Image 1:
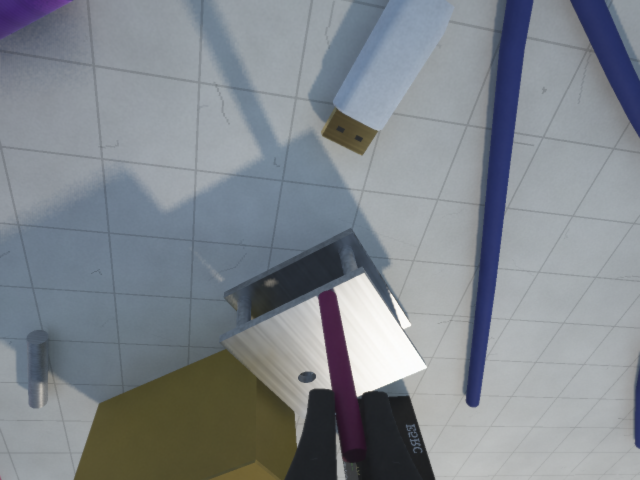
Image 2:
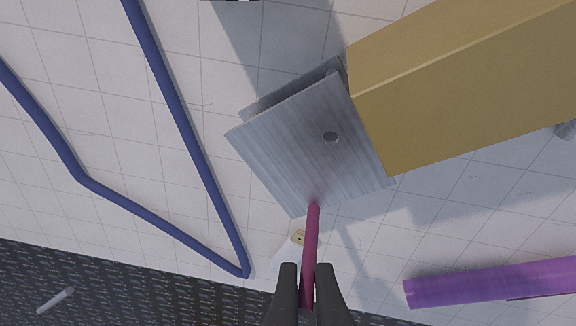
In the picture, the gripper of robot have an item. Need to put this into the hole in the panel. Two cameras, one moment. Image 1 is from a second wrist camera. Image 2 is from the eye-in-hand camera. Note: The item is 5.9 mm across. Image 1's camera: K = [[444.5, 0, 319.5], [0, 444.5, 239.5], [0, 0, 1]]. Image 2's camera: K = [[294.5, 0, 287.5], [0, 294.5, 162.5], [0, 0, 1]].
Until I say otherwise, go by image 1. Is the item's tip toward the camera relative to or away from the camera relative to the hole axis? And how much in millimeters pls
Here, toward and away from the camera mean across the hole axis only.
Toward, 38.1 mm
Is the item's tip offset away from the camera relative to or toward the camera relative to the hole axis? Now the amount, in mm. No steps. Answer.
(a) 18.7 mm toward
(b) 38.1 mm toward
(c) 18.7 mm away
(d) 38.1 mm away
b
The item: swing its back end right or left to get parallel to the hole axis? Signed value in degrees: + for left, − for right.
0.0
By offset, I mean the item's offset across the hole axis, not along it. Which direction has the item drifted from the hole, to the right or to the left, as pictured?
It has drifted to the right.
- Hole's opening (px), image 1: (307, 377)
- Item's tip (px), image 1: (327, 297)
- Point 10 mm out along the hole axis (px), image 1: (309, 401)
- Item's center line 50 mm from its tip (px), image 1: (354, 452)
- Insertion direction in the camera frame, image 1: [-0.11, -0.58, 0.81]
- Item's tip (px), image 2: (314, 208)
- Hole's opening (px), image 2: (330, 138)
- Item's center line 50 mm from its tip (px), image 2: (304, 310)
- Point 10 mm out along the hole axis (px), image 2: (329, 152)
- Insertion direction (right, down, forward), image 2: [0.14, -0.58, 0.81]
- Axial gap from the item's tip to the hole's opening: 0.1 mm
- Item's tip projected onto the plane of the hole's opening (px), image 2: (314, 208)
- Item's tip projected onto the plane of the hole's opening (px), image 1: (327, 297)
